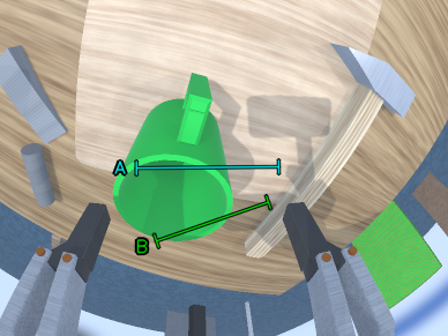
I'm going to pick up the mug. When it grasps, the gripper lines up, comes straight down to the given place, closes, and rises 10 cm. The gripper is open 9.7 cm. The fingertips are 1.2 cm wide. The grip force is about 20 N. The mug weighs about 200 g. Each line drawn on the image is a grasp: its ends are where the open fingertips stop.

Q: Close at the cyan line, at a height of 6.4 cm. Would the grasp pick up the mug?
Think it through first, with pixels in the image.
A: Open fingertips: (136, 168) and (278, 166)
Way in: a finger hits the mug at (120, 184).
Answer: No.
